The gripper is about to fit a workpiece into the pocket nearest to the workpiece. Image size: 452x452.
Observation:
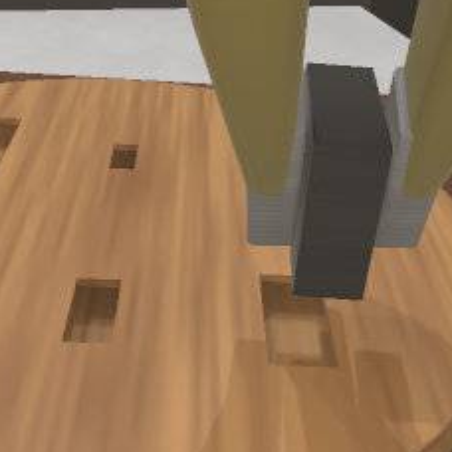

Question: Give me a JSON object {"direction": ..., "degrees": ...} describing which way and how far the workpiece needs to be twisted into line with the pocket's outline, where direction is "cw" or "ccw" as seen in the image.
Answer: {"direction": "ccw", "degrees": 3}
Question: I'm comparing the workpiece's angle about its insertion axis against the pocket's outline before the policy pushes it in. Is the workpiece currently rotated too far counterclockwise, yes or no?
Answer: No.
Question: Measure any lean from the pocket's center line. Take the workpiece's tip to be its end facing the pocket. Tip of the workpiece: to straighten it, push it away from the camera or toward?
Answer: Toward
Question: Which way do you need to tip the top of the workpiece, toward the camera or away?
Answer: away
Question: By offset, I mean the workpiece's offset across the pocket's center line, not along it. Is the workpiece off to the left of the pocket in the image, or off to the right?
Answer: It's off to the right.
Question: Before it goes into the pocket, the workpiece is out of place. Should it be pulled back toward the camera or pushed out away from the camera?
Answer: Pushed out
